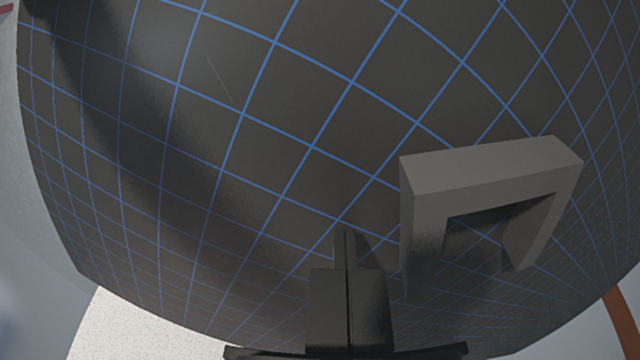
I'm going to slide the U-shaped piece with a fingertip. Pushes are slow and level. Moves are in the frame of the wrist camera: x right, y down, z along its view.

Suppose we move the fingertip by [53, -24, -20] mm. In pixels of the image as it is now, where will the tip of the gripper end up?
[451, 195]

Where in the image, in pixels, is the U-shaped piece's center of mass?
[489, 211]

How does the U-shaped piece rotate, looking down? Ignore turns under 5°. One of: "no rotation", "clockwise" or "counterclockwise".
clockwise
